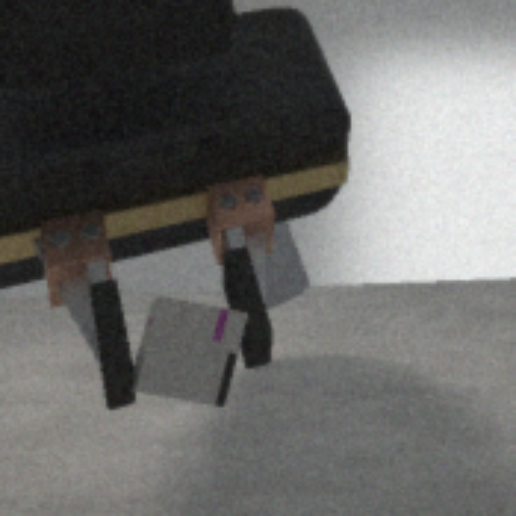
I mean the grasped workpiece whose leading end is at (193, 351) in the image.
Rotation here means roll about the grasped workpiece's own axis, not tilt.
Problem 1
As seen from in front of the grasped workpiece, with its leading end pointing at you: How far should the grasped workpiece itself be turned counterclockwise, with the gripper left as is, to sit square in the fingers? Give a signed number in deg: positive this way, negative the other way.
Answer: 25
